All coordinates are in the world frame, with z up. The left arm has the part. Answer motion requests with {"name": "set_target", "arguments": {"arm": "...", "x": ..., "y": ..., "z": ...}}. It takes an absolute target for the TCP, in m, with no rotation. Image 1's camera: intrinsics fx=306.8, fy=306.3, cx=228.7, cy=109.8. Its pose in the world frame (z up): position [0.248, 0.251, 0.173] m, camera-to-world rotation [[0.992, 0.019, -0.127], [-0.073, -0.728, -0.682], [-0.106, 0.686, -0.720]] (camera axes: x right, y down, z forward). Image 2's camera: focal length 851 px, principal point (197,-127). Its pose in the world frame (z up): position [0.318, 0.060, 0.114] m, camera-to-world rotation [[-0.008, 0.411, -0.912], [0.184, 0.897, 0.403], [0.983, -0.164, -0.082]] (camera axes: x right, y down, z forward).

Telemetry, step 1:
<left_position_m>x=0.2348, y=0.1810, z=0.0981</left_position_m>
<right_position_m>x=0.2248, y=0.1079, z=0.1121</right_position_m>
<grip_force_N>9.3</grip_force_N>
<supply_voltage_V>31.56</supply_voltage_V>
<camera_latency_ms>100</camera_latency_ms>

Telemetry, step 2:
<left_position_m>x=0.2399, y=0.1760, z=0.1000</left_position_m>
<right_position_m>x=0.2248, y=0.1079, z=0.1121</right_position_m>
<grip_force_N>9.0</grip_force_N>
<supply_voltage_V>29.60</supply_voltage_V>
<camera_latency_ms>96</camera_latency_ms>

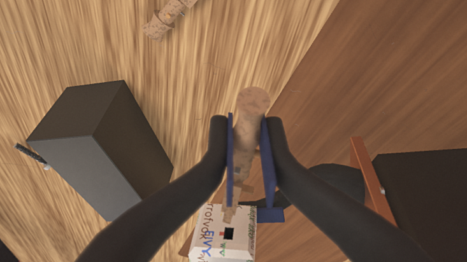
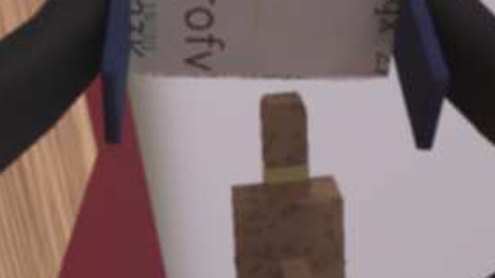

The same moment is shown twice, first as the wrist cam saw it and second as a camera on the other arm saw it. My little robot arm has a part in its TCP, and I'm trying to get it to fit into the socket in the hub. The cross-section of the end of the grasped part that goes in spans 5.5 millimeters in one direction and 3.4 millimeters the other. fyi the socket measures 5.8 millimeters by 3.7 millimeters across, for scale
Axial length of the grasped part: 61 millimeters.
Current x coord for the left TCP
0.2399
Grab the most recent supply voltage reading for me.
29.60 V
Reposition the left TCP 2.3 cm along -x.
{"name": "set_target", "arguments": {"arm": "left", "x": 0.2169, "y": 0.1760, "z": 0.1000}}
